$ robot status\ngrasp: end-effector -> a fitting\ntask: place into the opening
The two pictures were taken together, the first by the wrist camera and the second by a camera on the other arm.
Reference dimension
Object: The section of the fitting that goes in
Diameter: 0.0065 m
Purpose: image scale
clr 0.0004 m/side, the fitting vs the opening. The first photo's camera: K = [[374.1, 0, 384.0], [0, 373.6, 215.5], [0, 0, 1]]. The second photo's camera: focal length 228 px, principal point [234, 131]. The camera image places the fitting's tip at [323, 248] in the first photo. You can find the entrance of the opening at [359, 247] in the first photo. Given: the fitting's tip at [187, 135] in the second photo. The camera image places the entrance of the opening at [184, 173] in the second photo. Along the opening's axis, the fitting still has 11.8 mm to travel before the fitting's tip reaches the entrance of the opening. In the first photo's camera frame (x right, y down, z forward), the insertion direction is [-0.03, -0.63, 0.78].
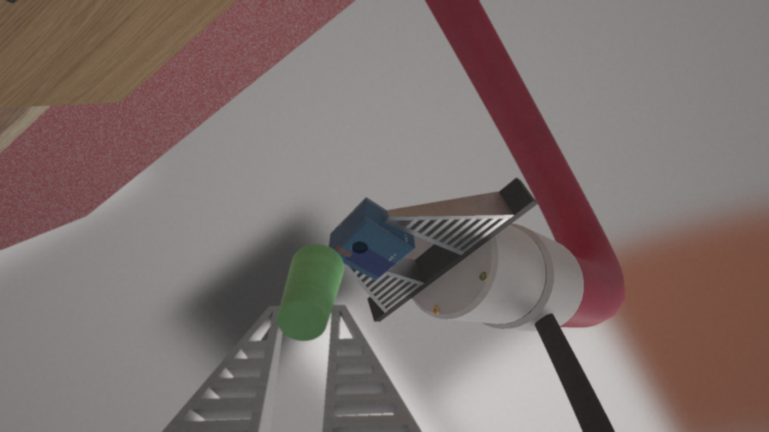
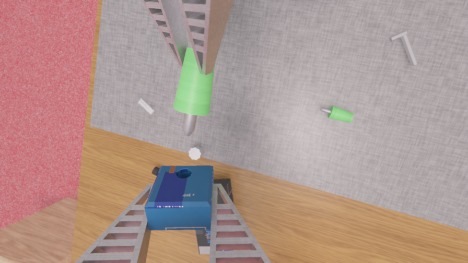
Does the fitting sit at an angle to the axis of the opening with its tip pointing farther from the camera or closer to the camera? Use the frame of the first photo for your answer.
farther
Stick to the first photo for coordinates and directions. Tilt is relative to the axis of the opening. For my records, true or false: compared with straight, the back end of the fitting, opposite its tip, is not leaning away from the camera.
True
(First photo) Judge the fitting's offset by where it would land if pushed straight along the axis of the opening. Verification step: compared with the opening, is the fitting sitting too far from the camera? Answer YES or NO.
NO
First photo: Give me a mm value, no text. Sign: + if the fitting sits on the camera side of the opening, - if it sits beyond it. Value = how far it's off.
10
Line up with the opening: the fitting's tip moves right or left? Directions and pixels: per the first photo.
right
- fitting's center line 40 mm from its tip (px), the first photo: [304, 312]
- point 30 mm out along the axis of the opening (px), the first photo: [357, 303]
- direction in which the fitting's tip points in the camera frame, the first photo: [-0.02, -0.40, 0.92]
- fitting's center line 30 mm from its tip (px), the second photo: [196, 79]
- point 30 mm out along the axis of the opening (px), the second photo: [178, 118]
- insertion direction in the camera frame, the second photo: [-0.03, 0.88, 0.48]
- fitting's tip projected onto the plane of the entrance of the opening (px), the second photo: [188, 153]
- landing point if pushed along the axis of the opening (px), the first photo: [325, 228]
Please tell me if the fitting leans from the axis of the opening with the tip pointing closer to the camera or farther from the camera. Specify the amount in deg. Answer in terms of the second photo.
closer, 8°
